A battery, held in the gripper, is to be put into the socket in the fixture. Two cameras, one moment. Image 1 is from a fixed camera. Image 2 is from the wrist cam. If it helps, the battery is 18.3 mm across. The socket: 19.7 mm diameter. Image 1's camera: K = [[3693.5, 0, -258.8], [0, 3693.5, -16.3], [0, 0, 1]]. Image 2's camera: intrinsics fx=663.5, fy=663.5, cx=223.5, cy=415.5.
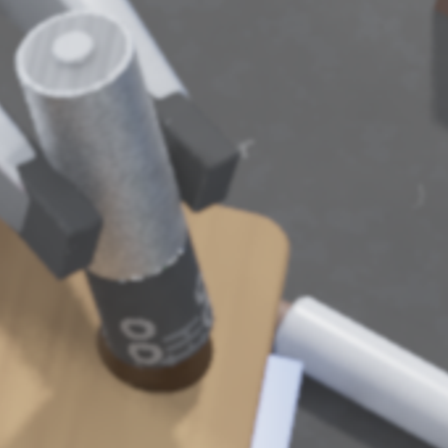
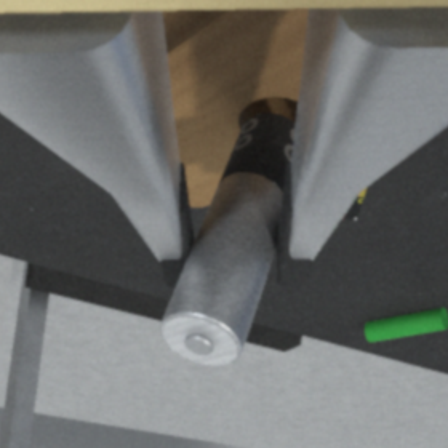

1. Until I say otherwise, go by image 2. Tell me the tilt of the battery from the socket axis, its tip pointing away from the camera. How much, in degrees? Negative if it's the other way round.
16
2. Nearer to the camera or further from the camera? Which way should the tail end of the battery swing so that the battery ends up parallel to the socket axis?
further
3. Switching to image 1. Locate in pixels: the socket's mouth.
[155, 345]
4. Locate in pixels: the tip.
[159, 326]
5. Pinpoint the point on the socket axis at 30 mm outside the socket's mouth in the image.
[181, 235]
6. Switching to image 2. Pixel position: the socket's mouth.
[275, 123]
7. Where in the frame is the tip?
[273, 143]
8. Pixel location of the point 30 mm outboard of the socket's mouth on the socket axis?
[270, 227]
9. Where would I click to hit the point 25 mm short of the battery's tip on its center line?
[248, 211]
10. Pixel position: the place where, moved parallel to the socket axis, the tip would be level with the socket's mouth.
[274, 123]
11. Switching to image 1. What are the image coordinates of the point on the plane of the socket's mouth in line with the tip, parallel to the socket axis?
[154, 347]
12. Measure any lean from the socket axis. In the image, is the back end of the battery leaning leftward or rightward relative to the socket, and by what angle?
Leftward, 20°
